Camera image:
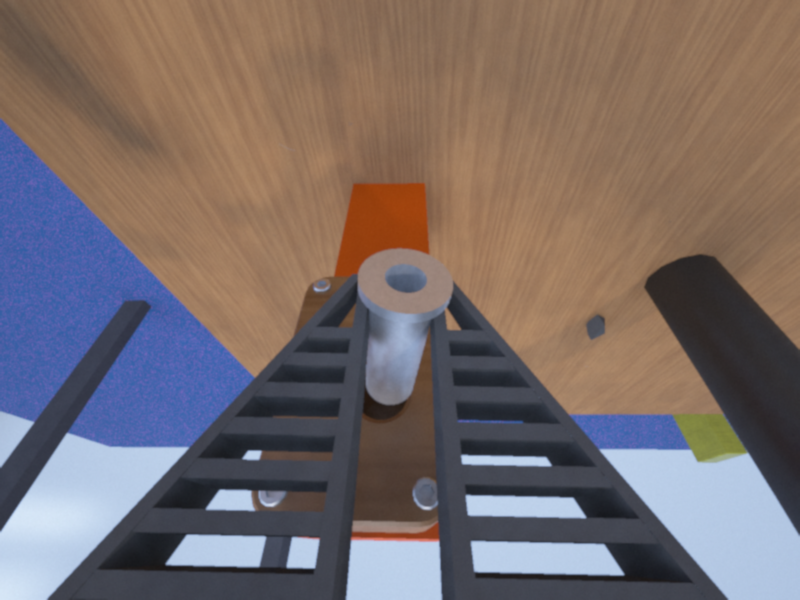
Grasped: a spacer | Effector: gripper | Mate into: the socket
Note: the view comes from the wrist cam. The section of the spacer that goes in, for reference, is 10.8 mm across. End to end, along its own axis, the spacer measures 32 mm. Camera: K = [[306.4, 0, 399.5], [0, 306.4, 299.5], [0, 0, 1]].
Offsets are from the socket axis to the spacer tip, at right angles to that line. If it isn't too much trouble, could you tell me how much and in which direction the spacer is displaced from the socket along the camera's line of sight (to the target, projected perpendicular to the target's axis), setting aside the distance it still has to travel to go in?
1 mm toward the camera
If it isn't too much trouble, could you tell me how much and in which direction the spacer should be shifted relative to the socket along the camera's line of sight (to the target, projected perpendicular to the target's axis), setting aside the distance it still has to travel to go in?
1 mm away from the camera
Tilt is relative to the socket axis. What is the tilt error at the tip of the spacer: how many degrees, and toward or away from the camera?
4° toward the camera
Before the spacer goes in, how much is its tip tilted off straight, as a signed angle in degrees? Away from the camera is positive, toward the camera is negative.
-4°
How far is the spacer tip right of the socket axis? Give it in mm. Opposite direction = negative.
2
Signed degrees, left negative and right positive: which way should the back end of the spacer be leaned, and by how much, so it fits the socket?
-7°
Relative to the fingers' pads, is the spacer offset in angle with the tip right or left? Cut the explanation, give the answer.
Left
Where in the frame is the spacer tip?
(389, 381)
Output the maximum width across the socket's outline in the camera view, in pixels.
53
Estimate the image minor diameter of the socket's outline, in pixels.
50
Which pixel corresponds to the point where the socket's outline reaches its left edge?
(355, 395)
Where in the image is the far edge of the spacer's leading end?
(386, 361)
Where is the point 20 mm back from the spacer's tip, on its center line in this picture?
(398, 327)
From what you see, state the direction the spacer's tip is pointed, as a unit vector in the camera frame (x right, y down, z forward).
[-0.10, 0.69, 0.72]
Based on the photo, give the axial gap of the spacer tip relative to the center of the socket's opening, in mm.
7
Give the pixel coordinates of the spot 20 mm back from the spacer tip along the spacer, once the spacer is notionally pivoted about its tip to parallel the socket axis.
(385, 334)
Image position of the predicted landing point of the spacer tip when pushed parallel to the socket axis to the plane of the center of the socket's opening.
(391, 394)
